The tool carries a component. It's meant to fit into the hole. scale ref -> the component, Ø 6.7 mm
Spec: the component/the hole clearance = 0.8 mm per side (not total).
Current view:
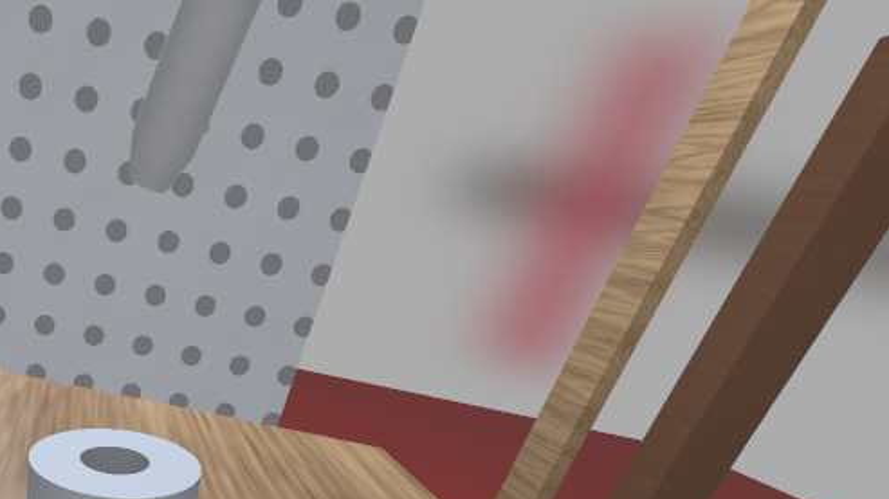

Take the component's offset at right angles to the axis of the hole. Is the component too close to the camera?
No.

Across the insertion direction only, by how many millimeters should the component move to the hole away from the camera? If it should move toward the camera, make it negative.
-3.9 mm

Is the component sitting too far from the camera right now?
Yes

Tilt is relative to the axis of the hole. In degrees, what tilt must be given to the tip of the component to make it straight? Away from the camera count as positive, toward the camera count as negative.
-12.5°

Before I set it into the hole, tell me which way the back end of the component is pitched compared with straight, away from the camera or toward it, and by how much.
Toward the camera by 12.5°

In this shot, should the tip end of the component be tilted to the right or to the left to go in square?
It should be tilted to the right.

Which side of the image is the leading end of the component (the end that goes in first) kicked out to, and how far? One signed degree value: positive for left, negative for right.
17.1°
